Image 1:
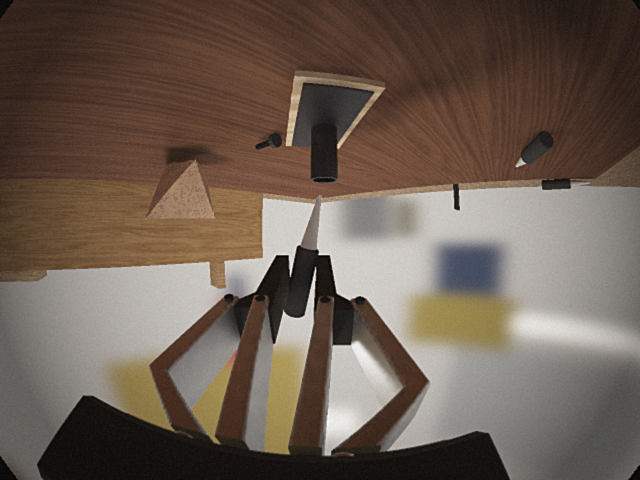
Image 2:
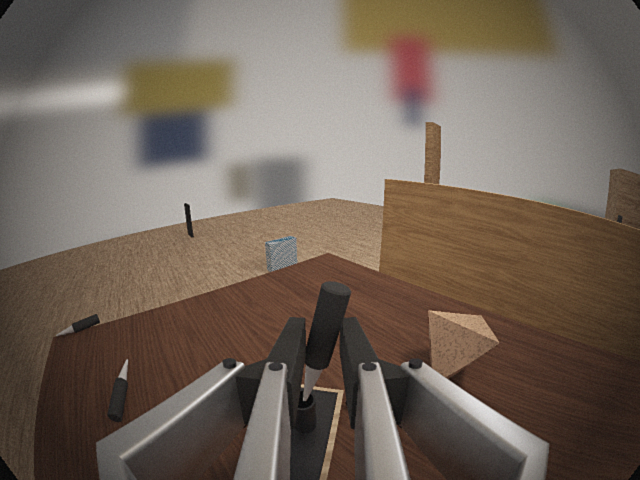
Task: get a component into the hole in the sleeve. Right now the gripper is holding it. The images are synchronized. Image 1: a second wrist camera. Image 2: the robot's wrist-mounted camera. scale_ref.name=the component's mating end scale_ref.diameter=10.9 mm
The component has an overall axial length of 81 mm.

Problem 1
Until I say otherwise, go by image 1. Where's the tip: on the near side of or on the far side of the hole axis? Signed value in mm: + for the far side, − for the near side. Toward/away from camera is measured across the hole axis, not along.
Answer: -8.0
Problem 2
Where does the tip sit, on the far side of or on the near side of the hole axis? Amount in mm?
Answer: Near side, 8.0 mm
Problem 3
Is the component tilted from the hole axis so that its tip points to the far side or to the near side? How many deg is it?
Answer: Near side, 7°
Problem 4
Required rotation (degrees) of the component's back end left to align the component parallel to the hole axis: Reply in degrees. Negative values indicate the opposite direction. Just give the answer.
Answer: -13
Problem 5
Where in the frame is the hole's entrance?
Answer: [324, 180]
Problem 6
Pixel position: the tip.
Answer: [320, 195]
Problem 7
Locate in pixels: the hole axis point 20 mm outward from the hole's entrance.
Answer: [324, 210]
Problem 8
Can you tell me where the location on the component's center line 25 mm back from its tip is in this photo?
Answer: [311, 233]
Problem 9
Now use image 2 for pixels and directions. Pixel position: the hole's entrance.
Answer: [302, 399]
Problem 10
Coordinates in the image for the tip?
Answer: [304, 400]
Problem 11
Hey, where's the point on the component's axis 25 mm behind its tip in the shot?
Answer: [312, 373]
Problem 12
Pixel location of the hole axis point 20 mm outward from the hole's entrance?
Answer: [300, 382]
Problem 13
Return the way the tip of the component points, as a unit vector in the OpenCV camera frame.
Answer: [-0.22, 0.96, 0.18]
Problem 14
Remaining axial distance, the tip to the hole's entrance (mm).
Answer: 11.3 mm
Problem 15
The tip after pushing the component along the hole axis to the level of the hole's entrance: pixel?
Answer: [305, 408]
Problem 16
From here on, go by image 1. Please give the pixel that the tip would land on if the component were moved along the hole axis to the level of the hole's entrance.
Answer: [320, 177]
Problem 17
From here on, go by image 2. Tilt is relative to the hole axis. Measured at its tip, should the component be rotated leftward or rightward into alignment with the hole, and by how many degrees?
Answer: Rightward, 14°
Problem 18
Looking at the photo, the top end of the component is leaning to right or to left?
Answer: right
